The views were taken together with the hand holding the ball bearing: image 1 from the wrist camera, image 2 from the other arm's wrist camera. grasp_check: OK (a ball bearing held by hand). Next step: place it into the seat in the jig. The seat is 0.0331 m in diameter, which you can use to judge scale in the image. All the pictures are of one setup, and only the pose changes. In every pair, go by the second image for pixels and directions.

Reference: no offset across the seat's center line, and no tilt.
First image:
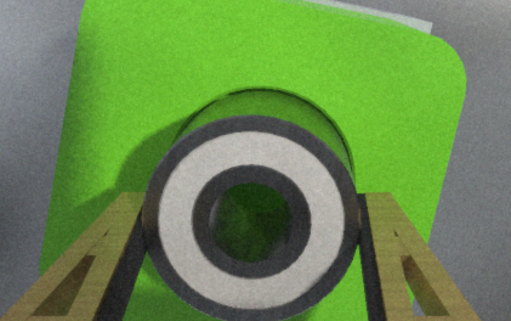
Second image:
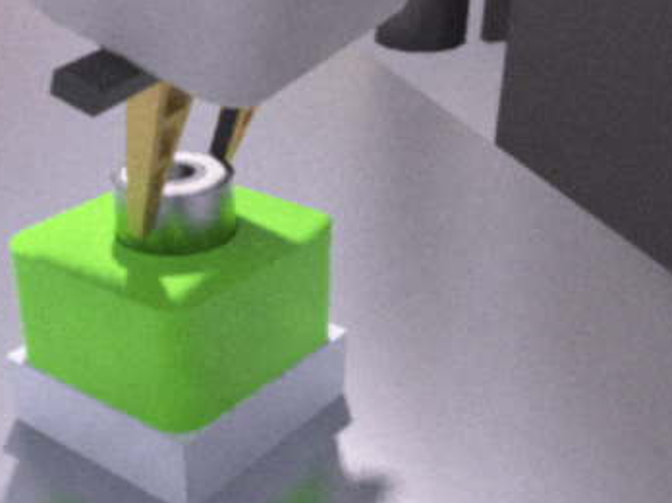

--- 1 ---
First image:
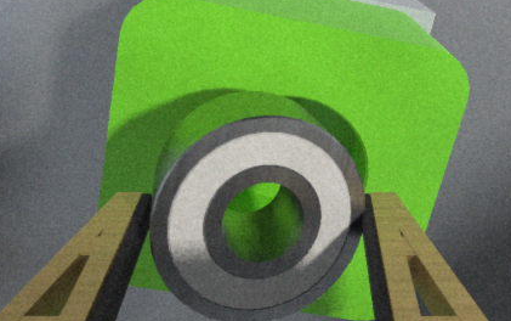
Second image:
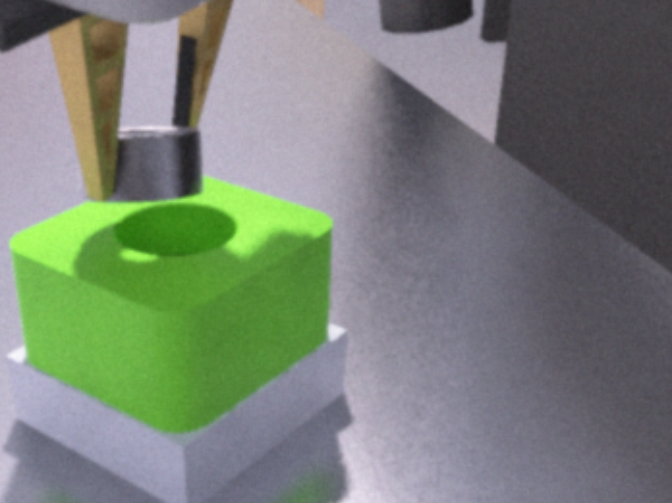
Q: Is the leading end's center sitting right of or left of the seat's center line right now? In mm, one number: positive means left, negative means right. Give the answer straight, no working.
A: 8.3
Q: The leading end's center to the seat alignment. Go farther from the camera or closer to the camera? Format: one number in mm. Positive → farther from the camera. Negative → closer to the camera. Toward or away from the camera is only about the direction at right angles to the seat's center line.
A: 2.5
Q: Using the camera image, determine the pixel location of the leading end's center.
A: [142, 193]
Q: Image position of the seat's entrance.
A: [175, 227]
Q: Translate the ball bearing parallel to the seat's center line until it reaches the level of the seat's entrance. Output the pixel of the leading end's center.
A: [145, 233]
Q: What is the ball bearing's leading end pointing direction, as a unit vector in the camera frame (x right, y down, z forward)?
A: [0.04, 0.96, 0.28]
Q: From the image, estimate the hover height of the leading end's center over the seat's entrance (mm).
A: 11.5 mm

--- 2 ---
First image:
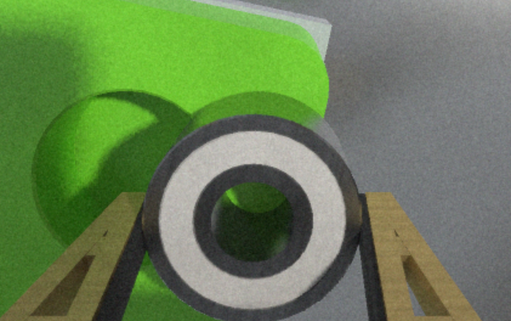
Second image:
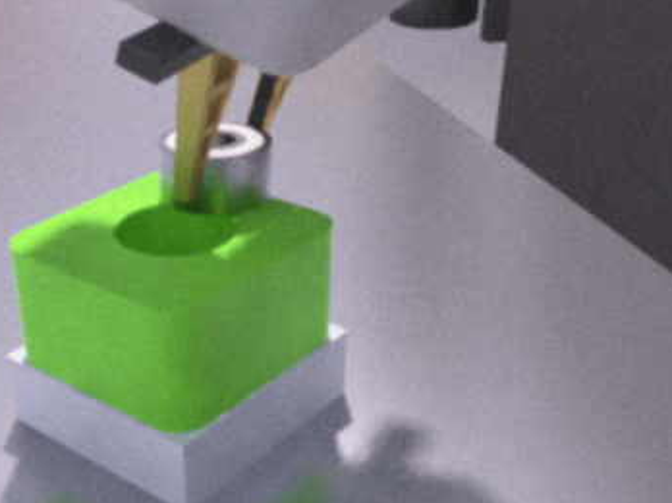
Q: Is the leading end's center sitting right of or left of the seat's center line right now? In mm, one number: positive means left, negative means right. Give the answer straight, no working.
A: -11.5
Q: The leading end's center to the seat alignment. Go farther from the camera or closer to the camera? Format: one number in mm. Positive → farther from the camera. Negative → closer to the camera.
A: -20.7
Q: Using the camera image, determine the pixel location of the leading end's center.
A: [215, 193]
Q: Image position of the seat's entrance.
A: [175, 227]
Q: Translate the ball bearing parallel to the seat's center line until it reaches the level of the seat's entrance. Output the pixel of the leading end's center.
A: [215, 195]
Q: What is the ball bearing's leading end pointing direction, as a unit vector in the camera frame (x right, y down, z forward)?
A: [0.02, 0.86, 0.51]
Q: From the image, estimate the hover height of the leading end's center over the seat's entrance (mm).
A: 0.8 mm
